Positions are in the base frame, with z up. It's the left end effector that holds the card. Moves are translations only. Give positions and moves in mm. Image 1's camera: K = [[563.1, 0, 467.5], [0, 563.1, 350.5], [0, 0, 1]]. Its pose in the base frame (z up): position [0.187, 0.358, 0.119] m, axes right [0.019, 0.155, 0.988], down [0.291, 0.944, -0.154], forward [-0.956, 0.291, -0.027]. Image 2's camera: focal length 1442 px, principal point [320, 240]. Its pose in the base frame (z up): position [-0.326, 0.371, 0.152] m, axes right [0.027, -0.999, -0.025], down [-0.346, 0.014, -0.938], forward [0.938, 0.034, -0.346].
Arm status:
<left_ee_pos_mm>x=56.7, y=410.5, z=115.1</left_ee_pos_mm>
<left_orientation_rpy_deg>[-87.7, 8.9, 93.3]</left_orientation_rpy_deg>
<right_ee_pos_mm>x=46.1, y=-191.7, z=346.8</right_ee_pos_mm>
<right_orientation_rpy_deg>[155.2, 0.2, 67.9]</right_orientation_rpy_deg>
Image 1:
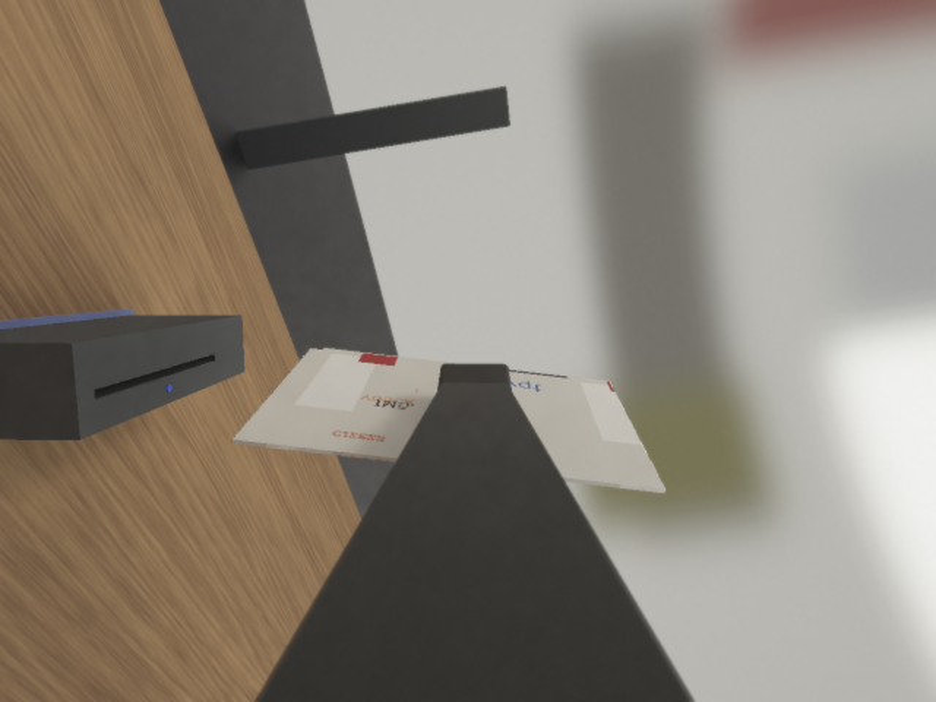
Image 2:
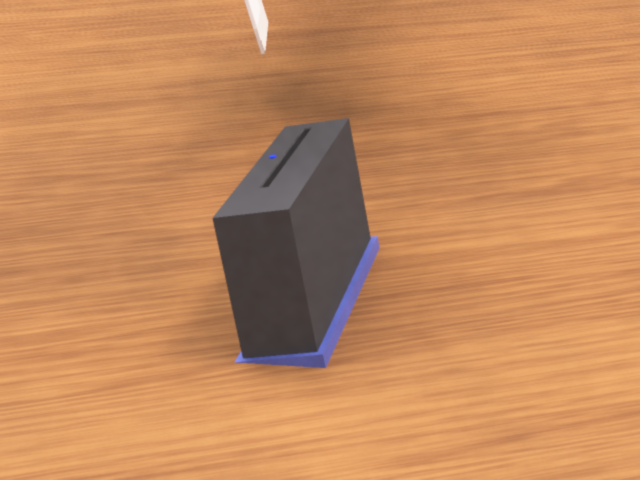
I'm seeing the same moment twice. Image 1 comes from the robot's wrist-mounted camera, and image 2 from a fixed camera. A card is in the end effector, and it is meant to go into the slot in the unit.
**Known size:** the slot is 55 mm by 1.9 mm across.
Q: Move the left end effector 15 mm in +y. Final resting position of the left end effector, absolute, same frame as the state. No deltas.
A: x=56.7, y=425.5, z=115.1
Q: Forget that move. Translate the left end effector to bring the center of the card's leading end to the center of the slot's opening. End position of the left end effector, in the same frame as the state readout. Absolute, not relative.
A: x=47.7, y=405.2, z=84.5
